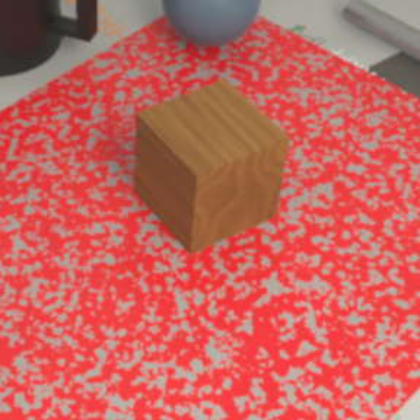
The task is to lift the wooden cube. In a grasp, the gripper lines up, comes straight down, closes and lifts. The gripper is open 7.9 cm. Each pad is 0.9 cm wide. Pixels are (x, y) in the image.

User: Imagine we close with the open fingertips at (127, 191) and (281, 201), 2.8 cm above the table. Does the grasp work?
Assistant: No
